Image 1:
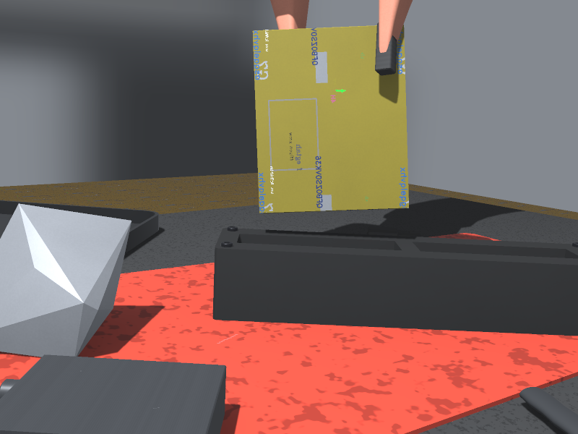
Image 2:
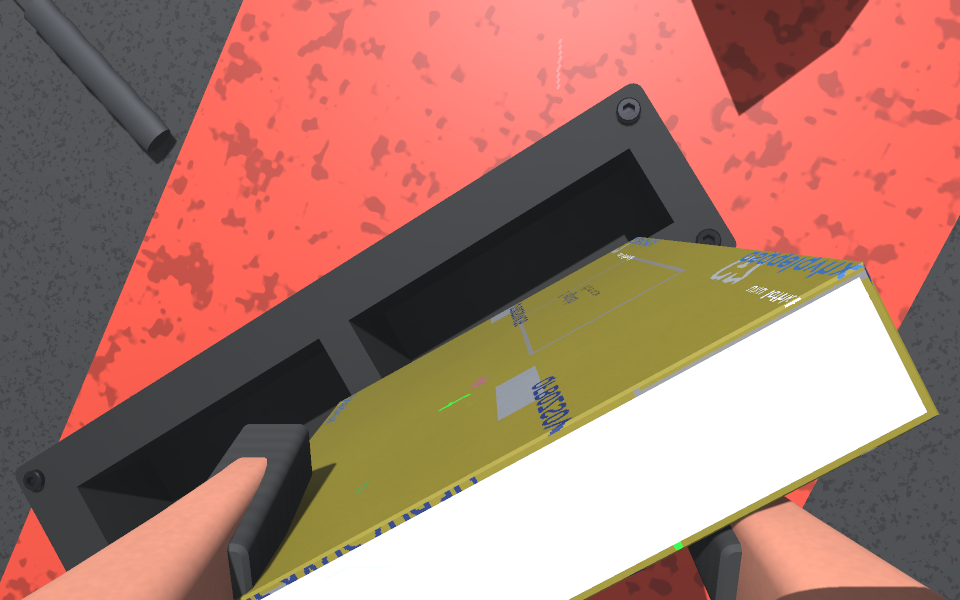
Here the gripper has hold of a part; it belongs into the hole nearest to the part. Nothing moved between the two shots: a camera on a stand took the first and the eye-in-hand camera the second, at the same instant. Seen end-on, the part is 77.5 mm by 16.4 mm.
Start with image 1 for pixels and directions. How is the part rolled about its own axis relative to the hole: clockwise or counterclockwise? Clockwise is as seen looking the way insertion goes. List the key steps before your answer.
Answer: Across its leading end, its midline runs from (260, 212) to (406, 207)
Matched to the hole, that would run from (260, 213) to (405, 207)
So it's rolled about 2° clockwise
Answer: clockwise
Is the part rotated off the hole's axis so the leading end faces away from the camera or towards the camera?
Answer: towards
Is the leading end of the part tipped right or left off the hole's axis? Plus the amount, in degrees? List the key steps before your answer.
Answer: Leading end at (333, 210)
50 mm back along its center line: (330, 115)
If it were straight, that would be at (339, 115)
The difference has a component of 9.1 px left
At about 1.92 px/mm, that's 9.1 / 1.92 = 4.7 mm
Its back end leans asin(4.7 / 50) = 5° that way, so its leading end points right
Answer: 5° right
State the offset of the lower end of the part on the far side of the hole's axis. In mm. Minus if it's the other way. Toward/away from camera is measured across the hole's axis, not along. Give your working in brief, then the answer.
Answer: Leading end at (333, 210), hole at (318, 241)
Gap along the axis ≈ 13.8 mm
Pushed straight in, it lands at (331, 235)
Its miss has a component of 7.0 px away from the camera
Scale that way ≈ 0.42 px/mm
Offset = 7.0 / 0.42 = 16.7 mm
Answer: +16.7
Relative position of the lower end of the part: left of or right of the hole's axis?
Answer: right
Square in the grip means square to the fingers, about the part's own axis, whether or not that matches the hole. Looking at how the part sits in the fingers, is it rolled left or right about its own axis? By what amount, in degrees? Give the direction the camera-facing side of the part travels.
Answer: 29° right
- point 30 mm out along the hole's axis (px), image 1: (321, 183)
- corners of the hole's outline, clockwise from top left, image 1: (239, 233), (394, 241), (402, 250), (236, 242)
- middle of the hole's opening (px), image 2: (505, 273)
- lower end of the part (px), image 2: (504, 351)
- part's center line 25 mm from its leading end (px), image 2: (507, 375)
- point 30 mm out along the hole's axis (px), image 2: (488, 272)
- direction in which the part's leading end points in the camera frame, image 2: [0.01, -0.11, 0.99]
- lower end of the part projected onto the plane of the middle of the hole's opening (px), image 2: (510, 345)
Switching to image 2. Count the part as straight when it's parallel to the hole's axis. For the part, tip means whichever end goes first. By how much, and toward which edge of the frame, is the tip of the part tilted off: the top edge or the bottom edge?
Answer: 5° toward the top edge
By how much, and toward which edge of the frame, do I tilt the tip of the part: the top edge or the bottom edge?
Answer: 5° toward the bottom edge
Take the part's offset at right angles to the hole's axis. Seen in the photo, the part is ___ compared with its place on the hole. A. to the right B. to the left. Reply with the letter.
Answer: A
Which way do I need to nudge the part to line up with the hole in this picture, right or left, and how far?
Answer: Left, 1.4 mm
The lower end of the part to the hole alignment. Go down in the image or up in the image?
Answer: up
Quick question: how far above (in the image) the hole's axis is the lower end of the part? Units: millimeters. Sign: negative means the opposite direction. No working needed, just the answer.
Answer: -18.0
